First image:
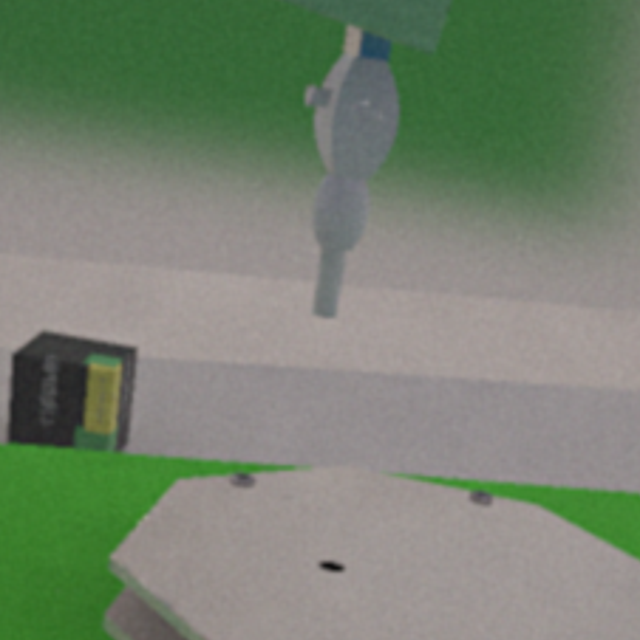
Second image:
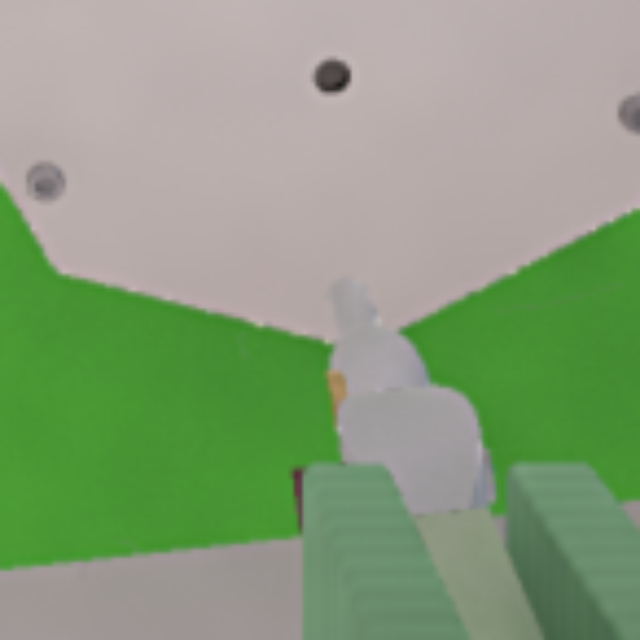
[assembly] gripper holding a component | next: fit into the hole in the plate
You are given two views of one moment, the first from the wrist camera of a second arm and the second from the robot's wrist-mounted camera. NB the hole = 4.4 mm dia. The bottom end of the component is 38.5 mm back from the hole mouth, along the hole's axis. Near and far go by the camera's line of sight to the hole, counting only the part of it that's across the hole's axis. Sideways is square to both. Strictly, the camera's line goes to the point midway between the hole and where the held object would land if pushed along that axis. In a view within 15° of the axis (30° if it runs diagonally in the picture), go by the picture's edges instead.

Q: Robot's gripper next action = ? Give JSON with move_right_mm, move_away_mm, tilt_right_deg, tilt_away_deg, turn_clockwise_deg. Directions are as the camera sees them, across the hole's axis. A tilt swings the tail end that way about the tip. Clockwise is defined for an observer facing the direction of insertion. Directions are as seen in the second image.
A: {"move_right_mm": 7.3, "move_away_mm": -4.5, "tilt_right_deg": 0, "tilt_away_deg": 0, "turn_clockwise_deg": 0}

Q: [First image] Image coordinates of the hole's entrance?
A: [331, 566]

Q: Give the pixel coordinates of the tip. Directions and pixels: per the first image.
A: [323, 315]

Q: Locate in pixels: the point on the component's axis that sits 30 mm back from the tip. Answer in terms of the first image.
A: [358, 104]

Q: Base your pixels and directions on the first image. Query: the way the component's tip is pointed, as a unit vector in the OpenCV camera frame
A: [-0.15, 0.89, 0.43]

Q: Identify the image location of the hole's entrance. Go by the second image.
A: [332, 76]

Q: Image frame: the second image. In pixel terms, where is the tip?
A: [347, 294]

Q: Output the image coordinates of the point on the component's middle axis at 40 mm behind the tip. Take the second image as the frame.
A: [449, 575]

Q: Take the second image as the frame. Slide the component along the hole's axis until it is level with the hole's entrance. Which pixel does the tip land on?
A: [287, 133]

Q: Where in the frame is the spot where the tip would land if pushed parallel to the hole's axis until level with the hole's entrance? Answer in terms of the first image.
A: [286, 549]

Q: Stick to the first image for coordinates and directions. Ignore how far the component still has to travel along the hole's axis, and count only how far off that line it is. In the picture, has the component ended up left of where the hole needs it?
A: Yes

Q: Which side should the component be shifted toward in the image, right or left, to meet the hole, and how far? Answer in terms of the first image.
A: Right, 7.7 mm
